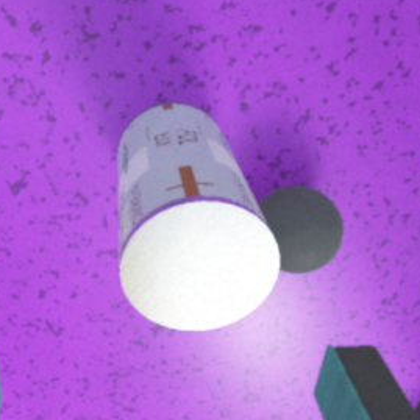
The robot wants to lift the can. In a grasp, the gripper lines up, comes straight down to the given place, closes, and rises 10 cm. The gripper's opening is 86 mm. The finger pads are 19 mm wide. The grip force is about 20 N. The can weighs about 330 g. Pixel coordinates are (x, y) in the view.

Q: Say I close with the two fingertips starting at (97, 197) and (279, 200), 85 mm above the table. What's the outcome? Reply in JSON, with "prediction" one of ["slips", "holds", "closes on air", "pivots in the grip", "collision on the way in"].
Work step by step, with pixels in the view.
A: Way in: clear.
The fingers overlap it by 37 mm from their tips.
Width at the pads: 64 mm
Once gripped, the pads press on it about 10° from head-on.
Weight: about 330 g
Center of mass: (182, 199), 13 mm horizontally from the middle of where it's gripped
The pads can hold that.
Answer: {"prediction": "holds"}
